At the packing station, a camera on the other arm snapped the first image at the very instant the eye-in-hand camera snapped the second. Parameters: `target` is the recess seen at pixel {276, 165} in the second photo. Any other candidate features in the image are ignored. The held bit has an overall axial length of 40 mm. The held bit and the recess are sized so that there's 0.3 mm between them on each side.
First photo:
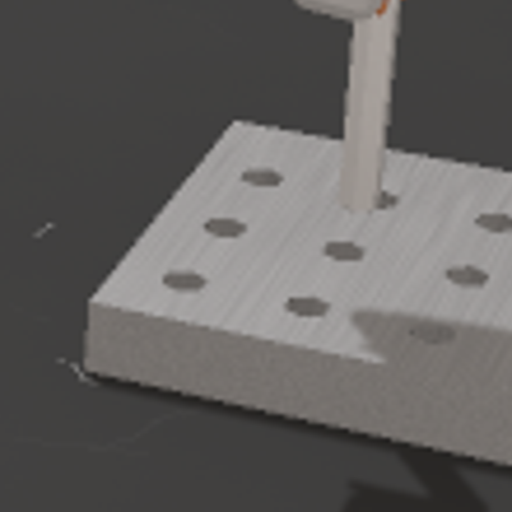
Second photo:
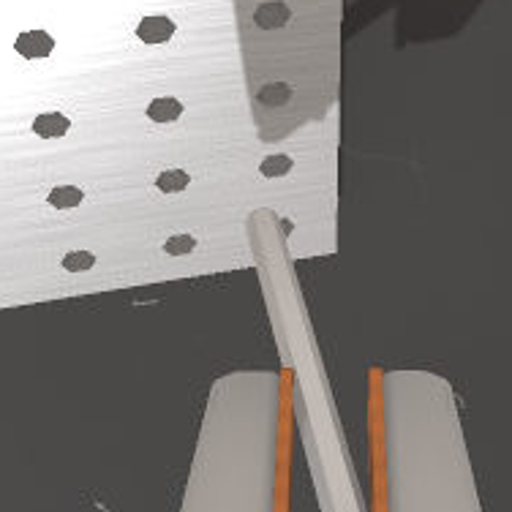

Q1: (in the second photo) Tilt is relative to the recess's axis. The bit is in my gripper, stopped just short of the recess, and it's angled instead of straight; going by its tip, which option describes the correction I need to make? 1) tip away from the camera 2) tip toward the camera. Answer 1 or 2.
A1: 1
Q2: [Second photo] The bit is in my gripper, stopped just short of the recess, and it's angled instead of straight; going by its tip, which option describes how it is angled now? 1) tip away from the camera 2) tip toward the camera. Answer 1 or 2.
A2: 2
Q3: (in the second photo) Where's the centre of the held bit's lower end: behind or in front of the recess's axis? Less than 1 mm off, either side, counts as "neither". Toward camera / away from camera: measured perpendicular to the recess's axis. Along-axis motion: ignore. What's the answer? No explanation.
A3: In front
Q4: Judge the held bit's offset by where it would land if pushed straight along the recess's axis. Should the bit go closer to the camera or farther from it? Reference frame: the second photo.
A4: Farther
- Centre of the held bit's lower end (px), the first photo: [358, 204]
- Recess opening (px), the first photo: [307, 306]
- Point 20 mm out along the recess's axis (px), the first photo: [333, 114]
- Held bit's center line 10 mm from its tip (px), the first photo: [367, 109]
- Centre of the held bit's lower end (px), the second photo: [260, 217]
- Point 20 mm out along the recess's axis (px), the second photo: [303, 298]
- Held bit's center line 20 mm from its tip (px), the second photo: [304, 370]
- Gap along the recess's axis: 10 mm
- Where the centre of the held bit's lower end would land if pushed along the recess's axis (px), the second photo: [249, 154]
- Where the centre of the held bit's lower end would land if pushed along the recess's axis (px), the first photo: [344, 297]
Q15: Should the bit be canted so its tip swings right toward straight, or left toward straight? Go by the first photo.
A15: Left
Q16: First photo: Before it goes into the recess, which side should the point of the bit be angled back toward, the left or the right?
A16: It should be angled back toward the left.
